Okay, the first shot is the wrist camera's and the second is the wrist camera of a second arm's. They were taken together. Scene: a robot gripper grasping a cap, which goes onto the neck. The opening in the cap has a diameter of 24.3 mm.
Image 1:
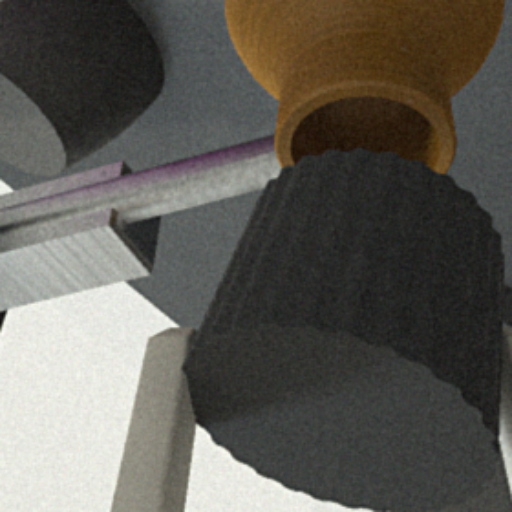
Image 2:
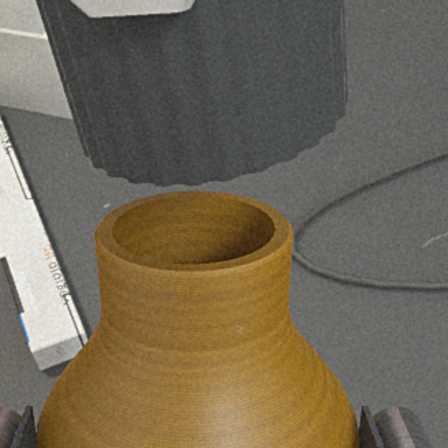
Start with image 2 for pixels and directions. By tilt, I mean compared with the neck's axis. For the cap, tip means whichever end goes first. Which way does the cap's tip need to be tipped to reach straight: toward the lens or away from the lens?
Toward the lens, by 9°.
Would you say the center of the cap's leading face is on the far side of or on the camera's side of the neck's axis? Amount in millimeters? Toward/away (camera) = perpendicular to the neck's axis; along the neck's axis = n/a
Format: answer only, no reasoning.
Far side, 0.4 mm
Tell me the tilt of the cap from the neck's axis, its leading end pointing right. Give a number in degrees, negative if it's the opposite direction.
9
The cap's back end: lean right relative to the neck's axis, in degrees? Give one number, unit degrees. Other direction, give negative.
-9
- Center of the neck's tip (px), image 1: [364, 151]
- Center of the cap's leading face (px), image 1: [374, 246]
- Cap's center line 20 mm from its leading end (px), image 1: [336, 406]
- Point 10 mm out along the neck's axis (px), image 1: [365, 213]
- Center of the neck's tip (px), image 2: [193, 226]
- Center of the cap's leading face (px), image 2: [211, 114]
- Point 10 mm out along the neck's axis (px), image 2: [192, 144]
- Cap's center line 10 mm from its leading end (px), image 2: [195, 22]
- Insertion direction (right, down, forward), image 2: [0.01, 0.84, 0.54]
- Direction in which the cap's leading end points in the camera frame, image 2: [0.18, 0.73, 0.66]
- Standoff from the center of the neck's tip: 13.2 mm
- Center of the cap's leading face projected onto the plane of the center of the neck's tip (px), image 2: [212, 224]
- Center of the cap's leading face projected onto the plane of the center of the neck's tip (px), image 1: [372, 162]
